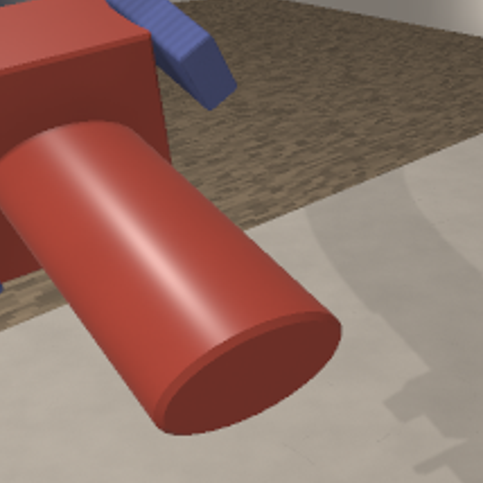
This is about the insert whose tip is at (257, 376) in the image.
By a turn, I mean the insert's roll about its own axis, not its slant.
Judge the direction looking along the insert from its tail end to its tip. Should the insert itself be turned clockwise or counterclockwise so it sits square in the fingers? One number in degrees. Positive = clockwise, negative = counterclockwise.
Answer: +26

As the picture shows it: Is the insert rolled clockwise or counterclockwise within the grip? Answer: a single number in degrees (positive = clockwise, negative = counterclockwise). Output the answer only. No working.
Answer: +26

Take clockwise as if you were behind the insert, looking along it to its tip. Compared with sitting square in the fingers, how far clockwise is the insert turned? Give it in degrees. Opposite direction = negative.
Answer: -26

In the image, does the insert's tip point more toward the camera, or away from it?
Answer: toward

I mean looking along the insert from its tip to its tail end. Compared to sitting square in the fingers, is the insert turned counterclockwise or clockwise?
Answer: clockwise
